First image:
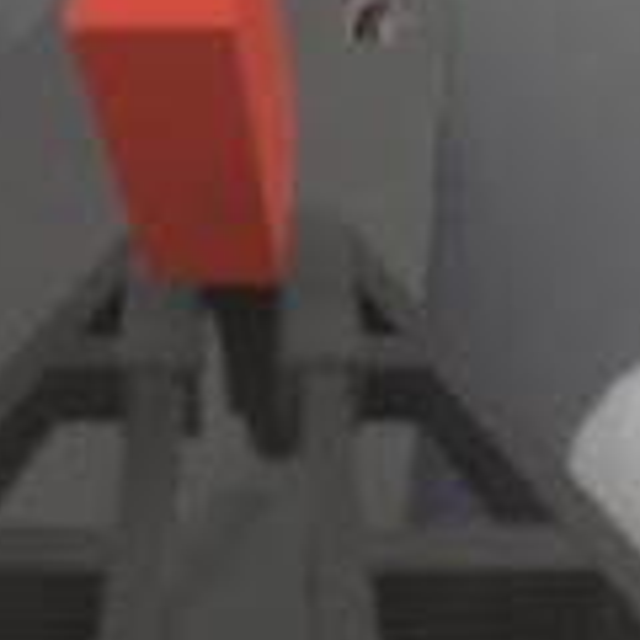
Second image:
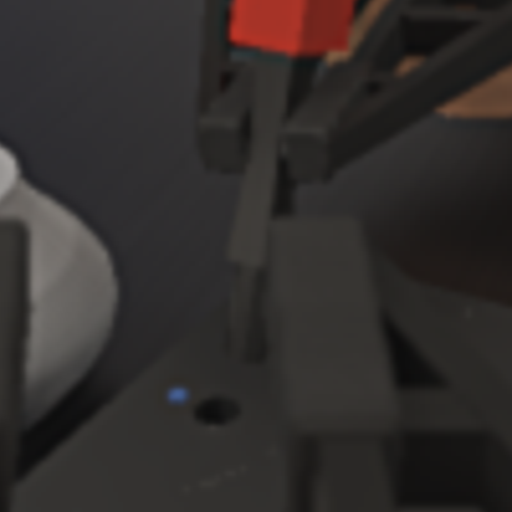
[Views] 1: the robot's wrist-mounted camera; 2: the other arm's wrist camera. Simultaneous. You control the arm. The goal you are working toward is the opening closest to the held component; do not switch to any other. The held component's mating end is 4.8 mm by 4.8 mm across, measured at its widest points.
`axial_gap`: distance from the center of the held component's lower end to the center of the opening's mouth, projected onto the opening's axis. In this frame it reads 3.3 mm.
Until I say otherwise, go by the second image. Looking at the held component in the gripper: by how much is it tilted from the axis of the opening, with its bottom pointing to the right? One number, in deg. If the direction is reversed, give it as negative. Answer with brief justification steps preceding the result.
Bottom at (244, 356)
30 mm back along its center line: (280, 107)
If it were straight, that would be at (225, 129)
The difference has a component of 58.6 px to the right
At about 8.72 px/mm, that's 58.6 / 8.72 = 6.7 mm
Its tail end leans asin(6.7 / 30) = 13° that way, so its bottom points to the left
So: -13
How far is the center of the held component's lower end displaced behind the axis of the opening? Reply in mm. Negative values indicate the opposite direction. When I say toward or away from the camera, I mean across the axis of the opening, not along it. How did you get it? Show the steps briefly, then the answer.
The second image: bottom at (244, 356), opening at (216, 410)
The first image: bottom at (276, 437), opening at (286, 411)
Let g be the gap along the axis, d the offset away from the second image's camera, and s the offset to the right in the second image
s ≈ 3.8 mm
In the second image it looks 5.9 mm out along the axis: 0.81 g + 0.58 d - 0.01 s = 5.9
In the first image it looks -2.2 mm out along the axis: 0.73 g - 0.61 d - 0.3 s = -2.2
Solving: g = 3.3 mm, d = 5.7 mm
So: 5.7
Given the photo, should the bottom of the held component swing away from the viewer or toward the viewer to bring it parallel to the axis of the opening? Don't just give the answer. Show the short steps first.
If it were straight, the held component would be seen about 56° from end-on
It's seen about 74° from end-on
Its tail end leans 74 - 56 = 18° away from the viewer, so its bottom points toward the viewer
So: away
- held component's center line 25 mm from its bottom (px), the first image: (244, 291)
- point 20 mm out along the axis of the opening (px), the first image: (280, 238)
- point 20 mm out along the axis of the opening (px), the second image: (202, 260)
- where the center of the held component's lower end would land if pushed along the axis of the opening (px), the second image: (246, 379)
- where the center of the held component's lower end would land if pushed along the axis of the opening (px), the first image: (277, 464)
